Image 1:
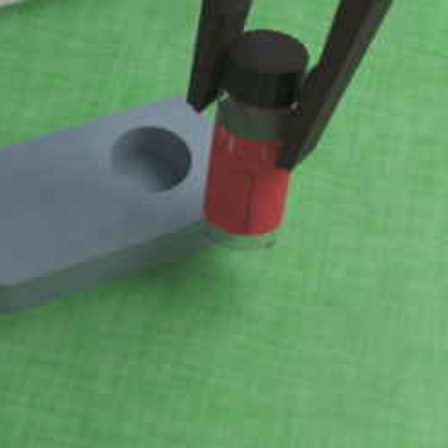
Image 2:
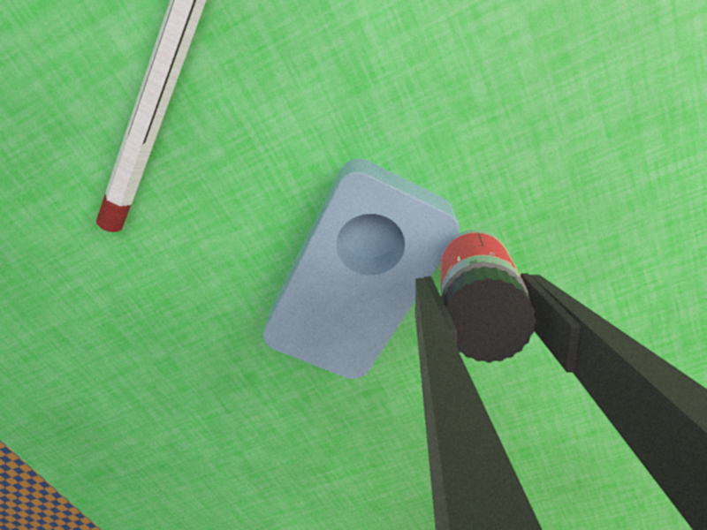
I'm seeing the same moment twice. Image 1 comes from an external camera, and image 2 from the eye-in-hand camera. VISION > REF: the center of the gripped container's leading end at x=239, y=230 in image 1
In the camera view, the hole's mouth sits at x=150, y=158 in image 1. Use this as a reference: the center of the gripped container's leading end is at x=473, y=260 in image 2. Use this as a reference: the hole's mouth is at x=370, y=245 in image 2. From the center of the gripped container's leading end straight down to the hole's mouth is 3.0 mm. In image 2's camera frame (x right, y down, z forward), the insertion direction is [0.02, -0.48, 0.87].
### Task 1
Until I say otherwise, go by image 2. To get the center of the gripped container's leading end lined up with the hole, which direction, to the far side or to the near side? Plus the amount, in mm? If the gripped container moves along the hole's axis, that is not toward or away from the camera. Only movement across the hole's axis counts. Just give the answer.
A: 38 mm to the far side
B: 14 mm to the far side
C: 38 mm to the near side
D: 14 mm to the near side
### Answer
D
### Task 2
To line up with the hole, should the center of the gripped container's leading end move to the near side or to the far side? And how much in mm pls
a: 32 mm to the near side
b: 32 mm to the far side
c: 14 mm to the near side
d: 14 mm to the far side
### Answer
c
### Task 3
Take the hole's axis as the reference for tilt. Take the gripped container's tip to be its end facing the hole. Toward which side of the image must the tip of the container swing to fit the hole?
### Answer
Left
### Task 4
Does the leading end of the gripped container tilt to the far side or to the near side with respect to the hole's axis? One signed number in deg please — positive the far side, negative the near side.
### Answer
16
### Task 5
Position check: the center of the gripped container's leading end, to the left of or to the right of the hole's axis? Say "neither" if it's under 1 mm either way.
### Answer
Right
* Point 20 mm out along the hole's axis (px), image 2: x=371, y=271
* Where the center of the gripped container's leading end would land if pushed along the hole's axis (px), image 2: x=472, y=256
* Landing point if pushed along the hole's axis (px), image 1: x=238, y=236
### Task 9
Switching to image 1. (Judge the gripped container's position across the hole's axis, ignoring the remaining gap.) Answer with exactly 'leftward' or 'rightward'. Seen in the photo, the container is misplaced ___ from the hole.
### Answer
rightward
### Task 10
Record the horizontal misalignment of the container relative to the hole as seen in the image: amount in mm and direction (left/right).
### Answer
30 mm right
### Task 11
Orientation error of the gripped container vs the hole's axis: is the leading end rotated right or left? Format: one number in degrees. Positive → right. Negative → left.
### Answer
-1
